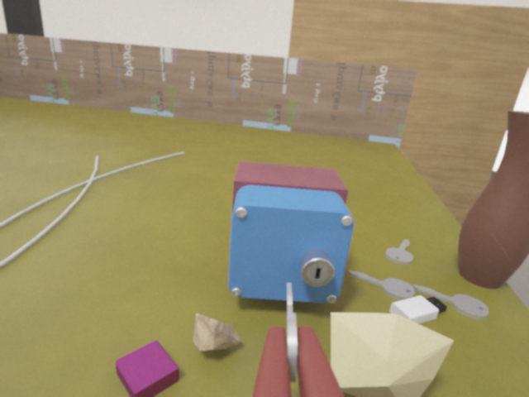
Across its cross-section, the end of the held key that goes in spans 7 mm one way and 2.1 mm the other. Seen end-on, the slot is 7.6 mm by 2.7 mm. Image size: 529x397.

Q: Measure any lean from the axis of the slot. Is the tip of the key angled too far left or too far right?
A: Too far right

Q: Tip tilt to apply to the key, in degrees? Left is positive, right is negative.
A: +3°

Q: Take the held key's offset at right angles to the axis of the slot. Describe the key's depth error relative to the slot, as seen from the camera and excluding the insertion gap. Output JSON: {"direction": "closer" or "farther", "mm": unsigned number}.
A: {"direction": "closer", "mm": 15}

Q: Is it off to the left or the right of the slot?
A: left

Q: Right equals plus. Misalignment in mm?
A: -16 mm

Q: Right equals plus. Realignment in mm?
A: 16 mm
